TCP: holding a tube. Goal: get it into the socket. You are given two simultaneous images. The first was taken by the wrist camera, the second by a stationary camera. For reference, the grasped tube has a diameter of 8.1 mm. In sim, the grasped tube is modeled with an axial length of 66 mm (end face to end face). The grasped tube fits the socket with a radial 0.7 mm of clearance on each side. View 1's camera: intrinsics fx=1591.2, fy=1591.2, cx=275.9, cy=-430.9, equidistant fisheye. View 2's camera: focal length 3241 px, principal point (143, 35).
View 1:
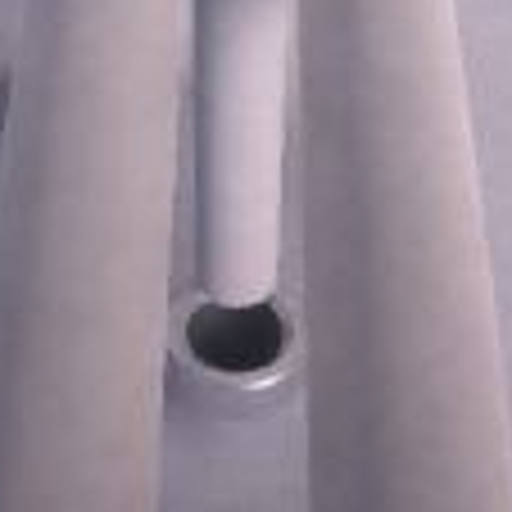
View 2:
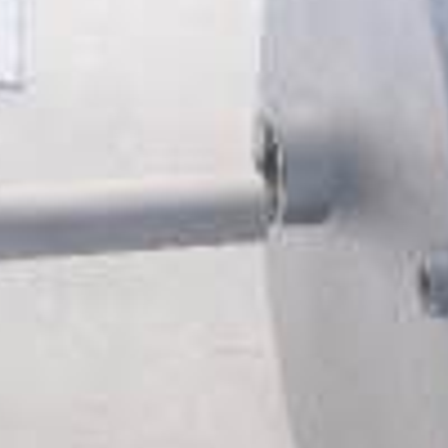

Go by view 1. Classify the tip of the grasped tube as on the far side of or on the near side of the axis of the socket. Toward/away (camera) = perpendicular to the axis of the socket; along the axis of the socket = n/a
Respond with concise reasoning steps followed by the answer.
View 1: leading end at (236, 275), socket at (235, 327)
View 2: leading end at (258, 206), socket at (266, 162)
Let g be the gap along the axis, d the offset away from view 1's camera, and s the offset to the right in view 1
s ≈ -0.1 mm
In view 1 it looks 5.3 mm out along the axis: 0.6 g + 0.8 d = 5.3
In view 2 it looks 1.2 mm out along the axis: 0.97 g + 0.16 d + 0.18 s = 1.2
Solving: g = 0.2 mm, d = 6.5 mm
Answer: Far side
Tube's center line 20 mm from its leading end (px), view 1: (238, 145)
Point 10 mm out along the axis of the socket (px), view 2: (179, 168)
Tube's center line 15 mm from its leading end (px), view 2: (129, 215)
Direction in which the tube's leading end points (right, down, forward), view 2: [0.97, -0.06, 0.23]
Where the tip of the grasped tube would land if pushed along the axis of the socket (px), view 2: (261, 206)
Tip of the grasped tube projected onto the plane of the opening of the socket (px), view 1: (236, 277)

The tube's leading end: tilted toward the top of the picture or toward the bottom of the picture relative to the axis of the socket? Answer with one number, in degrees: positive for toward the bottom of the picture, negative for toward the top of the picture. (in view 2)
0
